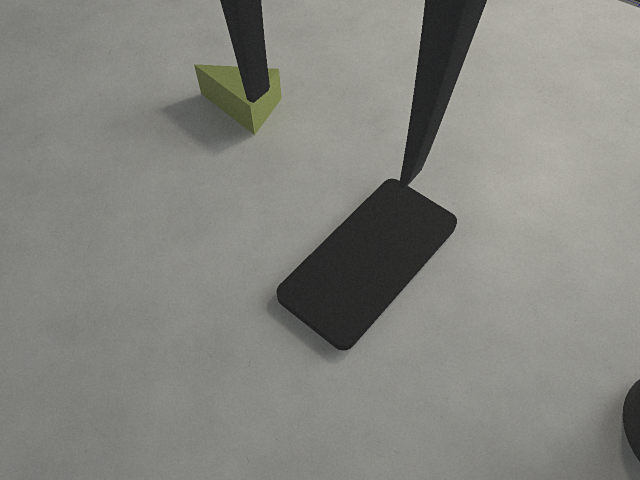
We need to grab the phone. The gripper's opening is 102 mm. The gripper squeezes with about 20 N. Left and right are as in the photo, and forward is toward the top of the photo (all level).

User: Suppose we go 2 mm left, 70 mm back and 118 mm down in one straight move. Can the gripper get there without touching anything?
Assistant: Yes
